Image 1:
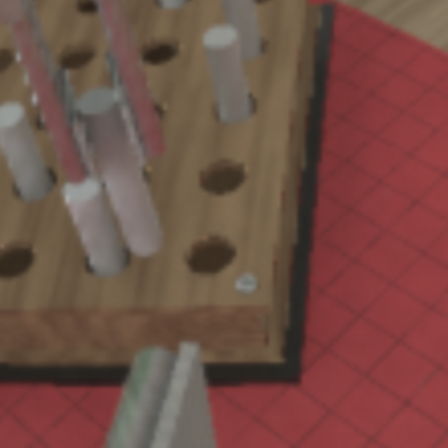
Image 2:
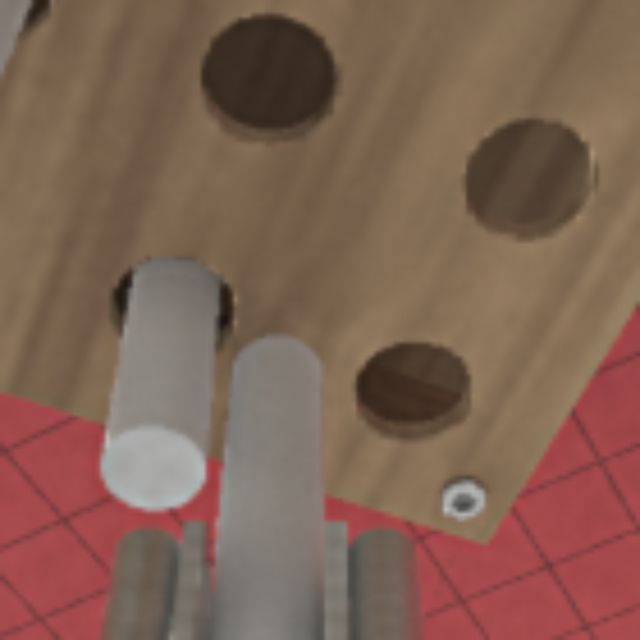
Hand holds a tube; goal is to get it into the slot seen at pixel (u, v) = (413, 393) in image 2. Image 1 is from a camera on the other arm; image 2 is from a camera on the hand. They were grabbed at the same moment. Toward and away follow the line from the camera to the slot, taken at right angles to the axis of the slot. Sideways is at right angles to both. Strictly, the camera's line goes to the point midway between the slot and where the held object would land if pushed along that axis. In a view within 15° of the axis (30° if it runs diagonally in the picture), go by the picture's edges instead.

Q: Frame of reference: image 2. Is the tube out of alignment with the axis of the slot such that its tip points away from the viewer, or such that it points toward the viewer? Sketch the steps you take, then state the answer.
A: If it were straight, the tube would be seen about 34° from end-on
It's seen about 32° from end-on
Its tail end leans 34 - 32 = 2° toward the viewer, so its tip points away from the viewer
Answer: Away

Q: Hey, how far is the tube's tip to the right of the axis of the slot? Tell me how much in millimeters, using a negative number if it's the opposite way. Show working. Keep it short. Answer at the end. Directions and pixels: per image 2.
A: Tip at [277, 370], slot at [413, 393]
Gap along the axis ≈ 4.4 mm
Pushed straight in, it lands at [278, 345]
Its miss has a component of 132.5 px to the left
Scale that way ≈ 10.04 px/mm
Offset = 132.5 / 10.04 = 13.2 mm
Answer: -13.2

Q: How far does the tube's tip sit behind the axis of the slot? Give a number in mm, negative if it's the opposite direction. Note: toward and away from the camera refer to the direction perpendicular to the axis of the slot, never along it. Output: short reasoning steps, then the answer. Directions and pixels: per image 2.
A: Image 2: tip at [277, 370], slot at [413, 393]
Image 1: tip at [146, 243], slot at [209, 254]
Let g be the gap along the axis, d the offset away from image 2's camera, and s the offset to the right in image 2
s ≈ -13.2 mm
In image 2 it looks -3.6 mm out along the axis: 0.58 g + 0.81 d + 0.06 s = -3.6
In image 1 it looks 6.8 mm out along the axis: 0.66 g - 0.75 d + 0.08 s = 6.8
Solving: g = 4.4 mm, d = -6.6 mm
Answer: -6.6
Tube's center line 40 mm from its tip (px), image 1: [102, 117]
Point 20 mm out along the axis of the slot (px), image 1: [193, 198]
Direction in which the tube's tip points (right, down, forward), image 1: [0.05, 0.66, 0.75]
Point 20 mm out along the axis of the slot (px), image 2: [427, 521]
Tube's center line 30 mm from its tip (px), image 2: [268, 569]
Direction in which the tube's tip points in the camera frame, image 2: [0.00, -0.55, 0.84]
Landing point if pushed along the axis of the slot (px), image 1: [150, 255]
